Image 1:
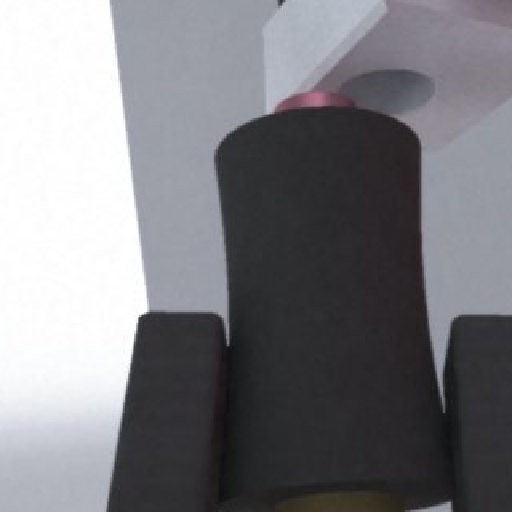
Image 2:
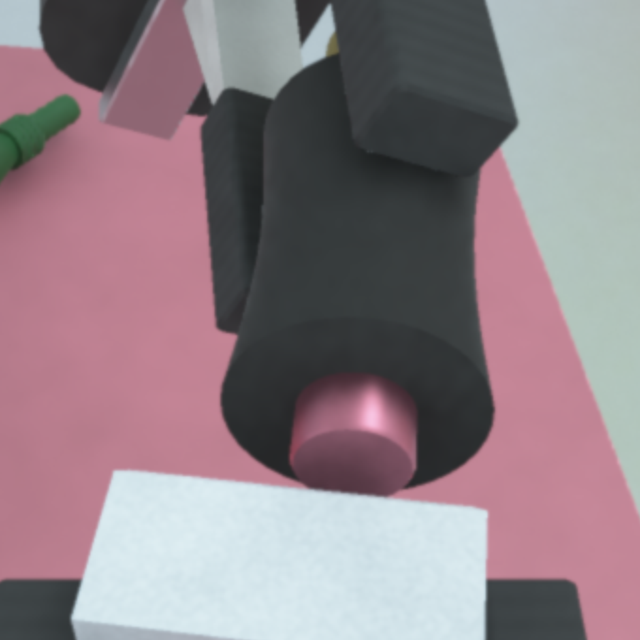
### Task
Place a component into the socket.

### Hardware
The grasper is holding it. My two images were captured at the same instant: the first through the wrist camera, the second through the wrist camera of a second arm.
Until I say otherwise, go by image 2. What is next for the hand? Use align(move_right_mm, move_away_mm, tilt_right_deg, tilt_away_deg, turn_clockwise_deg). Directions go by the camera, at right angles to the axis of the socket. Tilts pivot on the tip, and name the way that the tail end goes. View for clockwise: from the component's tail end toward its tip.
align(-1.8, 9.5, 3, 1, 0)
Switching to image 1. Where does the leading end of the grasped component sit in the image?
(315, 113)
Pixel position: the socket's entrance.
(386, 95)
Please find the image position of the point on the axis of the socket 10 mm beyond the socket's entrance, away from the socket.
(392, 165)
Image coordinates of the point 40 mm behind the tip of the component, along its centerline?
(335, 433)
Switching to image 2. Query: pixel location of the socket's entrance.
(321, 553)
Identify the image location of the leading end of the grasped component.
(352, 467)
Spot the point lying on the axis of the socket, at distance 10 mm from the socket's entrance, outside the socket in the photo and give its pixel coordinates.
(332, 469)
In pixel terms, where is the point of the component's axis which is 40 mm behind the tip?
(370, 182)
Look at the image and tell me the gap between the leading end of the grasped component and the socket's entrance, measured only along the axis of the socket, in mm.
3 mm
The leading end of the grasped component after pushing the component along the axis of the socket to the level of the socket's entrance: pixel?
(348, 496)
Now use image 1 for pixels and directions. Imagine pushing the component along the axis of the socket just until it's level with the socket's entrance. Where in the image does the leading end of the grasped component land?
(314, 90)
